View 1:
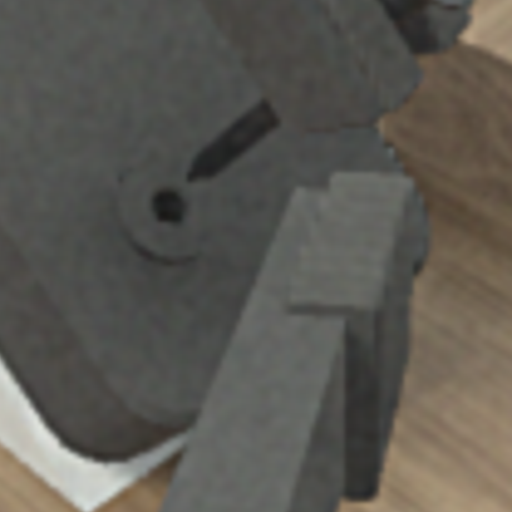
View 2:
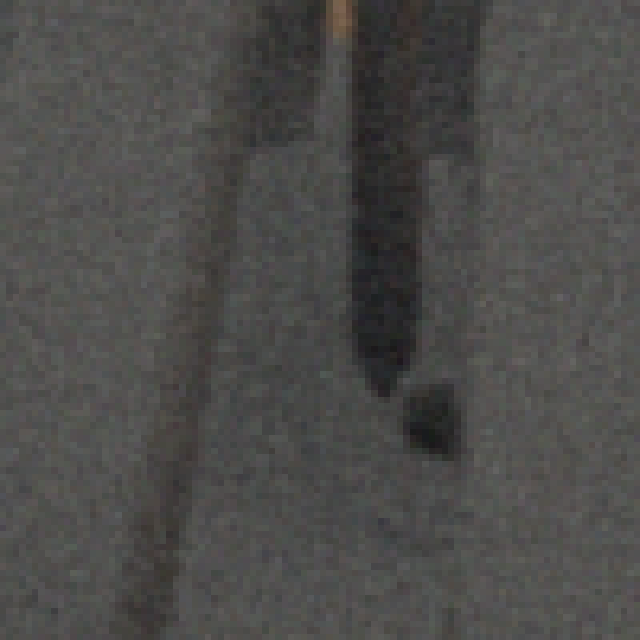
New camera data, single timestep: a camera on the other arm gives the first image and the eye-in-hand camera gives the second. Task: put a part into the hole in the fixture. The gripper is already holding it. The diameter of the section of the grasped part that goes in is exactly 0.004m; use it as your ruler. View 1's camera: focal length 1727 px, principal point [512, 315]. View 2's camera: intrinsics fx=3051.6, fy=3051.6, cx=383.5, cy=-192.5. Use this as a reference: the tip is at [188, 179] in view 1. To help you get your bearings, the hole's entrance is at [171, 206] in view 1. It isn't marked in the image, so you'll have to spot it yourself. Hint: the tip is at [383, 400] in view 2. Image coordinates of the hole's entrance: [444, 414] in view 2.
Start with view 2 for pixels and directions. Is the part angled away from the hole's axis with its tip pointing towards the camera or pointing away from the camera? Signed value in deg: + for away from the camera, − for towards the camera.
0

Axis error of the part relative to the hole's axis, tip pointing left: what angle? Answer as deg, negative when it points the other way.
-1

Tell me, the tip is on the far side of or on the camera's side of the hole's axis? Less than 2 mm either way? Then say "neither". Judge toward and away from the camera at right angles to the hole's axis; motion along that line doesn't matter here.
neither

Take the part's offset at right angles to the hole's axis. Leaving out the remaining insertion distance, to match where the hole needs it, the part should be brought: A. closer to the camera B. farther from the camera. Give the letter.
B

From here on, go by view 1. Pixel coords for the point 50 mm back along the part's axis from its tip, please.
[364, 34]

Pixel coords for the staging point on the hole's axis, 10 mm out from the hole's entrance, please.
[200, 183]

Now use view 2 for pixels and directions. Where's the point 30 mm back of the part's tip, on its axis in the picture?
[389, 69]

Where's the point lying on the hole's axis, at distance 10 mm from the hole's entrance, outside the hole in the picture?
[453, 315]

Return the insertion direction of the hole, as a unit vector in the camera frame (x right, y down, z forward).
[-0.03, 0.69, 0.72]

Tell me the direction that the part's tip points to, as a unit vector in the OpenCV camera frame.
[-0.01, 0.69, 0.72]

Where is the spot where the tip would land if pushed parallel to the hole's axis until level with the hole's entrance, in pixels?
[381, 422]

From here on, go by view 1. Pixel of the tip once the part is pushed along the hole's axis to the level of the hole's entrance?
[181, 185]

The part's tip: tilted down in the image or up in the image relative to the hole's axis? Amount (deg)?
Down, 1 deg

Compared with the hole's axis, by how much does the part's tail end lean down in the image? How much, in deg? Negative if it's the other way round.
-1

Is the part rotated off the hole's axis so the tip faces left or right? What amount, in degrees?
Left, 1 deg
